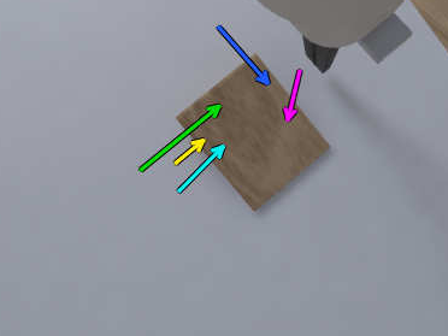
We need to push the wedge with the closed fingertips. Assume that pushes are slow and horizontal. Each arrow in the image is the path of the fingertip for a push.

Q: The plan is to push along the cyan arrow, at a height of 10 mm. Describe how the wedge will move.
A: It slides along with almost no turn.
